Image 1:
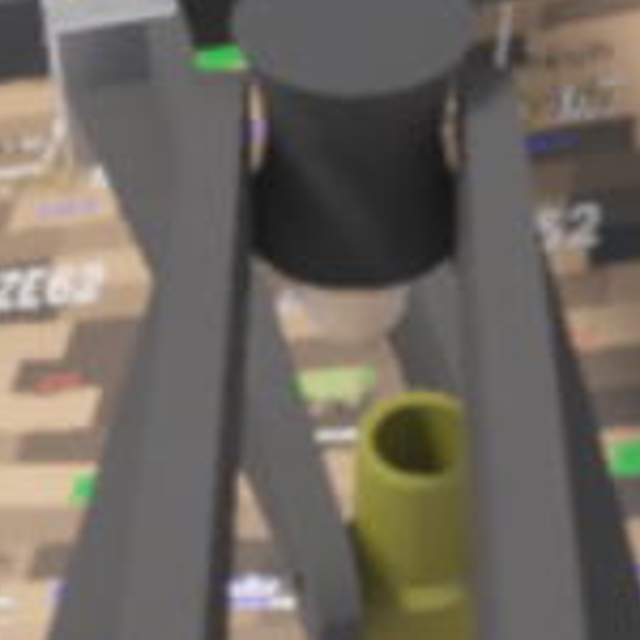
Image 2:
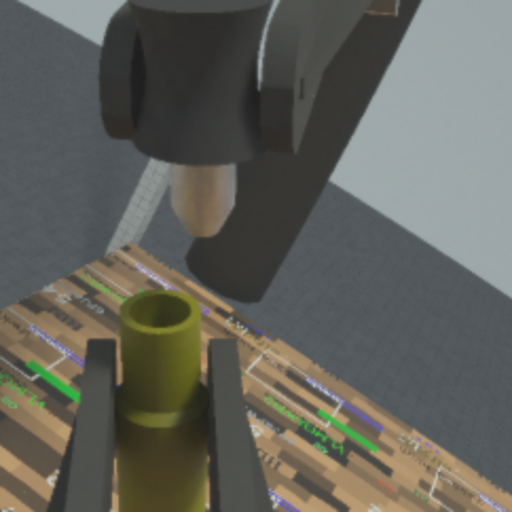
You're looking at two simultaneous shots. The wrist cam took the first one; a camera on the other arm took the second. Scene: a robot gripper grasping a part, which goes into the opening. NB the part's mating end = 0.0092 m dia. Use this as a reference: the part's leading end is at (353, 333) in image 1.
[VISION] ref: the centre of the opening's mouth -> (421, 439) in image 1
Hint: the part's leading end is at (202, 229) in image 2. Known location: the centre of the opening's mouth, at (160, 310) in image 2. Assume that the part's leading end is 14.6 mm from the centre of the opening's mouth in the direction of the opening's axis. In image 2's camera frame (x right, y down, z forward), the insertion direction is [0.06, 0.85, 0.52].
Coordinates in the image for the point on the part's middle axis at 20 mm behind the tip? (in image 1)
(353, 162)

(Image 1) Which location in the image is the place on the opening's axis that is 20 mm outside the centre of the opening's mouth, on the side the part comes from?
(426, 286)

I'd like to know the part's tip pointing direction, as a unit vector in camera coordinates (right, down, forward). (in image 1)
[0.06, 0.82, 0.57]

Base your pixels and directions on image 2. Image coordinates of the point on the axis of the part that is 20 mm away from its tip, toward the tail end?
(202, 98)

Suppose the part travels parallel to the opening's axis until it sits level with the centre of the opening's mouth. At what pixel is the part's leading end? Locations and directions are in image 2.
(201, 314)

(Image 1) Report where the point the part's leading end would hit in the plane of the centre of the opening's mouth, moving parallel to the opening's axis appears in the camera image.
(353, 442)

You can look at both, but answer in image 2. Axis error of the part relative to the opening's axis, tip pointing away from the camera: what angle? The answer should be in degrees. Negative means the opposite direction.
0
